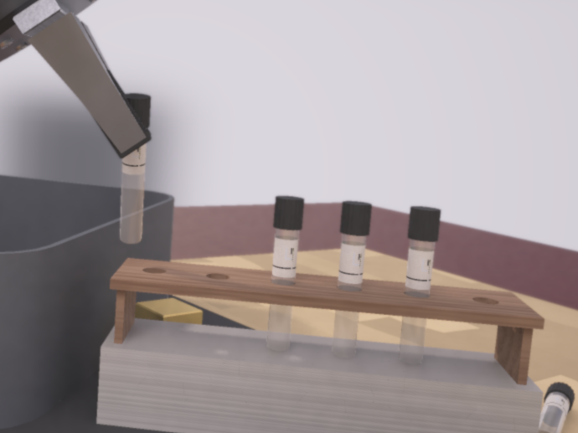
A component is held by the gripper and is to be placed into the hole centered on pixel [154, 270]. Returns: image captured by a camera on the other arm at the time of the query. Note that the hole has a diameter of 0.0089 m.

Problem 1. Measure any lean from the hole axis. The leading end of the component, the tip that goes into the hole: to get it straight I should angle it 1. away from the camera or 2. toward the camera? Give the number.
2
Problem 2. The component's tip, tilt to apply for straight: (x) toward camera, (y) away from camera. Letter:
x
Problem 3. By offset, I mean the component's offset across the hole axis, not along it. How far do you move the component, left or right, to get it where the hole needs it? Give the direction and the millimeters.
10 mm right
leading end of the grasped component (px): (130, 239)
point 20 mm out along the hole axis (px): (157, 217)
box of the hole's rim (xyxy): [142, 267, 166, 273]
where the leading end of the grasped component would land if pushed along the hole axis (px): (129, 263)
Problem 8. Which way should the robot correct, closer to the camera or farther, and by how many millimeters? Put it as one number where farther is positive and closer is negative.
-9 mm
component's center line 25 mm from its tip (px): (133, 177)
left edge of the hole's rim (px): (142, 269)
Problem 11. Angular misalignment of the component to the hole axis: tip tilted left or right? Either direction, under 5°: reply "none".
none
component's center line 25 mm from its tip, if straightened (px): (134, 175)
